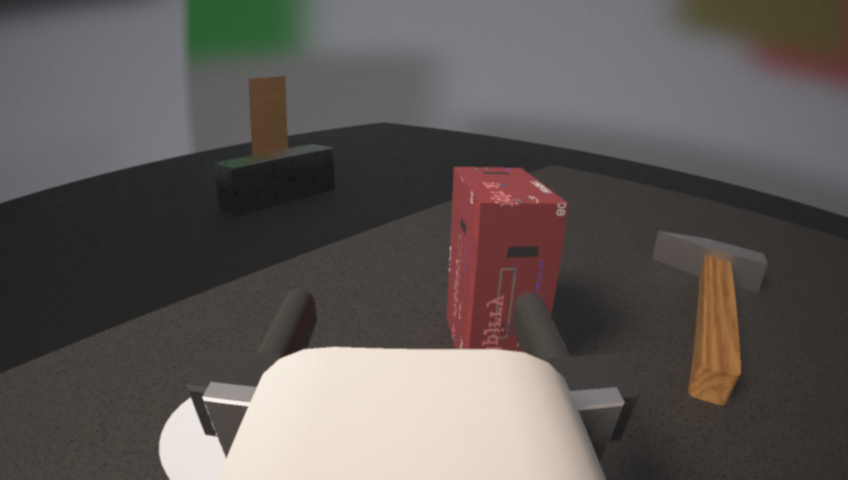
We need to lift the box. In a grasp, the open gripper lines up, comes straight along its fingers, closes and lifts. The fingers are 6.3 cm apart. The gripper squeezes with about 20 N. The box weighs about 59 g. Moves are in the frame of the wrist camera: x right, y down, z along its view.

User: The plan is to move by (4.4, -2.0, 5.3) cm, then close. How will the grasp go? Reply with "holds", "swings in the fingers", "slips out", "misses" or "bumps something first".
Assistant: holds

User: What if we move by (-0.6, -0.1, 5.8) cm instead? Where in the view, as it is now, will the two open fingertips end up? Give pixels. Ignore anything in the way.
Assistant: (335, 285) and (473, 287)

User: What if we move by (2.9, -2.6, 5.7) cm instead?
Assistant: (412, 231) and (549, 233)
